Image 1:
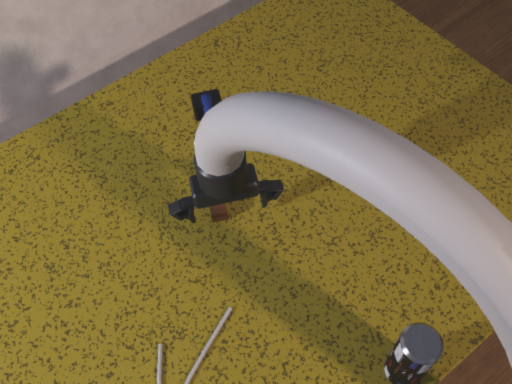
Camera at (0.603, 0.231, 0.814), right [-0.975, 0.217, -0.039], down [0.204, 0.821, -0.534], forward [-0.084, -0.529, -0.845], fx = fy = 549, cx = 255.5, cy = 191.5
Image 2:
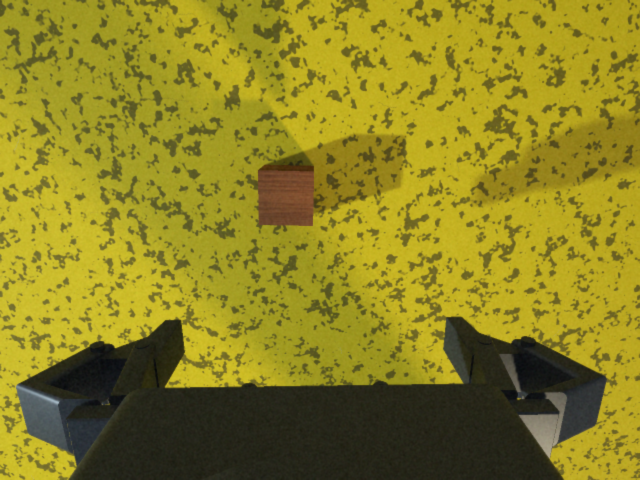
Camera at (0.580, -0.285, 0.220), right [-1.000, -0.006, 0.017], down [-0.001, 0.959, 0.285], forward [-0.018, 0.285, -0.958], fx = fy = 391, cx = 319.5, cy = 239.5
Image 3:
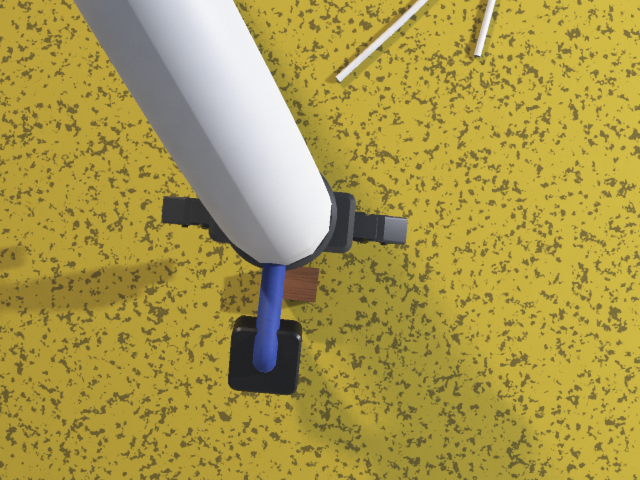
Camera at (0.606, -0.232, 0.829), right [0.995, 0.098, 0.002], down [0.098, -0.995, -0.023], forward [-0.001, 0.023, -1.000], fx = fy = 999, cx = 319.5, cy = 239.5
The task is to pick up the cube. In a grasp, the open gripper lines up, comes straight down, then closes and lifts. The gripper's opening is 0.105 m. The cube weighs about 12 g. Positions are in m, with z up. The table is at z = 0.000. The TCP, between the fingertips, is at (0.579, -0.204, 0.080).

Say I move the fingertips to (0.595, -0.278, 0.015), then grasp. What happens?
The fingers miss it, and close on air.

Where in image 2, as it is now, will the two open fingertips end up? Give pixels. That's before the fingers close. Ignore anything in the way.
(178, 139) and (385, 138)

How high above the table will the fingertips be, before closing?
0.015 m
